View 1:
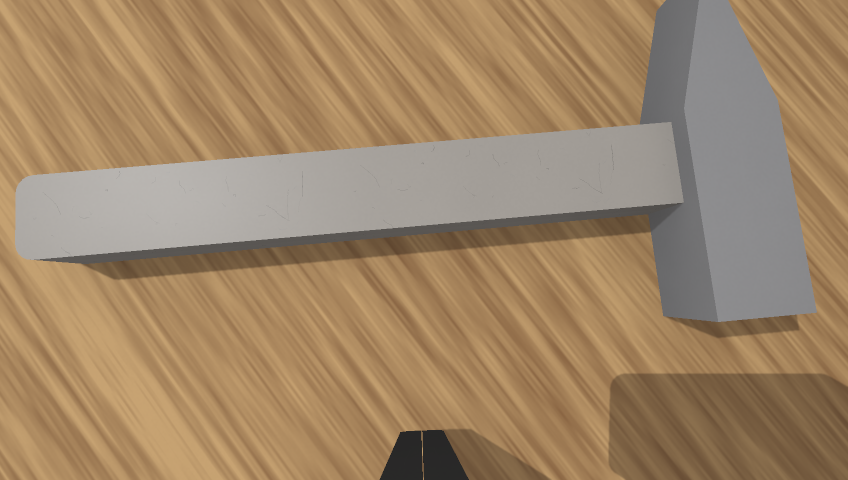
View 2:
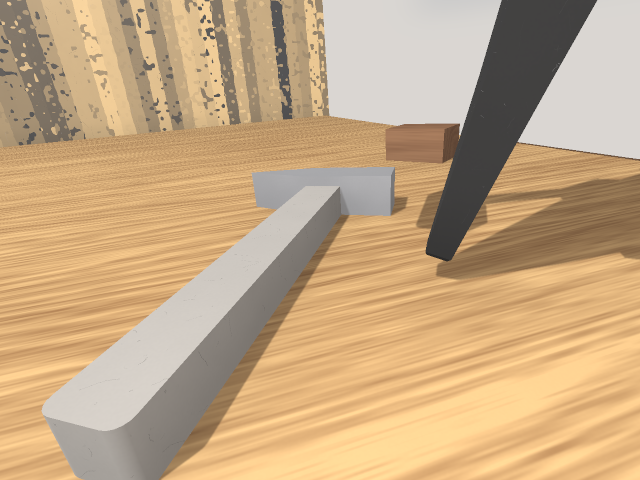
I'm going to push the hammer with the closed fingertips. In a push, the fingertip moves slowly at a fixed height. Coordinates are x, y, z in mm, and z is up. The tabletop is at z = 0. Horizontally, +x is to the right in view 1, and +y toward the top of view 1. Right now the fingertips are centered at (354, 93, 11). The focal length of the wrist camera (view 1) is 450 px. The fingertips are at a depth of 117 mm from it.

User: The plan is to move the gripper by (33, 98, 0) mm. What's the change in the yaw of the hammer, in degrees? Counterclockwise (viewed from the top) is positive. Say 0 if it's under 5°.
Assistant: -41

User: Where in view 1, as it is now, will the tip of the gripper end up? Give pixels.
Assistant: (537, 82)

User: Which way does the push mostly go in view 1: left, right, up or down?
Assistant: up

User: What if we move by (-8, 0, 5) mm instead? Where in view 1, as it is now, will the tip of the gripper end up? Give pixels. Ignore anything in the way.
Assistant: (391, 450)
